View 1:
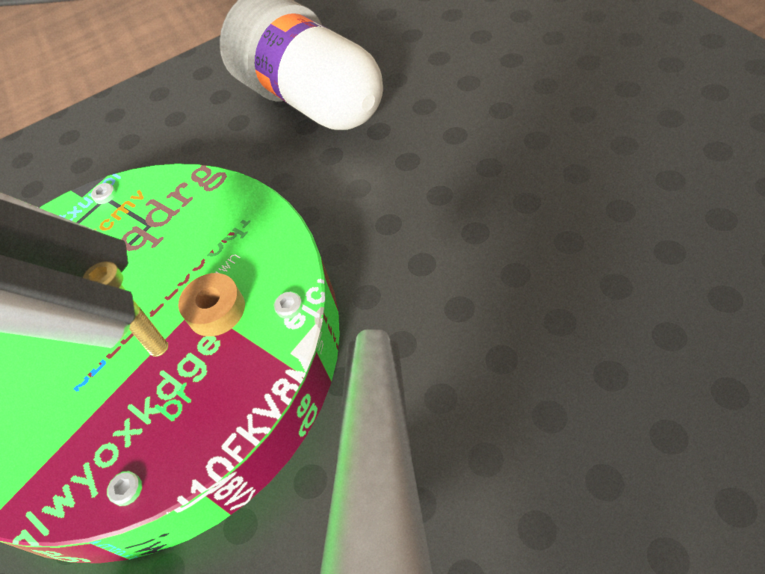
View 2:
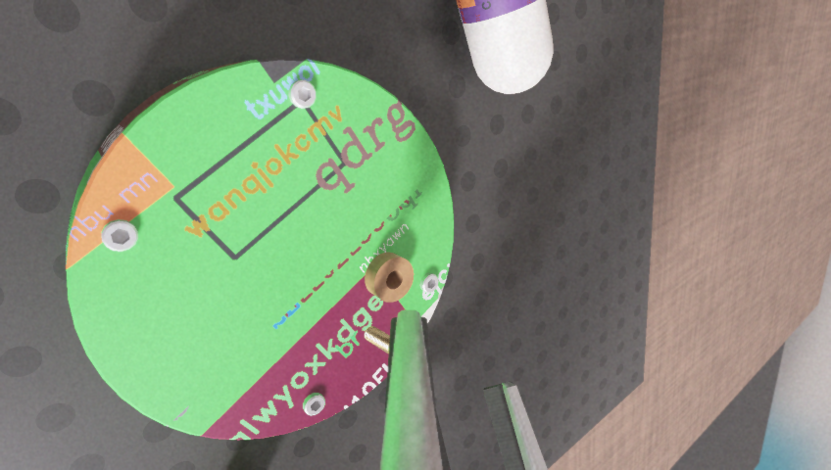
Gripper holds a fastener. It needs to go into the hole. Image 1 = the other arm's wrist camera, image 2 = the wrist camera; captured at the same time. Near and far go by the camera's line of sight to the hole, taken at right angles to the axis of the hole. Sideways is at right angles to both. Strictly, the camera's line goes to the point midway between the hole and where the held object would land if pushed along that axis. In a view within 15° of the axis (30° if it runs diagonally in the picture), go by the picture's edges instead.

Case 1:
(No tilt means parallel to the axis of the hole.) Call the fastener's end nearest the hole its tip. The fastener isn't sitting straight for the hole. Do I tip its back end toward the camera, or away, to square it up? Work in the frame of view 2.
Away
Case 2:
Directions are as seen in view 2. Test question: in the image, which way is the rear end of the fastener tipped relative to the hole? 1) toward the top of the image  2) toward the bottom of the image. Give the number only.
1
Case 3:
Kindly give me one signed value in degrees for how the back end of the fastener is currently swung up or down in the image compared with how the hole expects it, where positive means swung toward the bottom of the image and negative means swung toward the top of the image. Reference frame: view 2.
-4°
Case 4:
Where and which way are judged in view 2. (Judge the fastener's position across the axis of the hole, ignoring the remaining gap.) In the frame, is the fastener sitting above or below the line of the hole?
Below
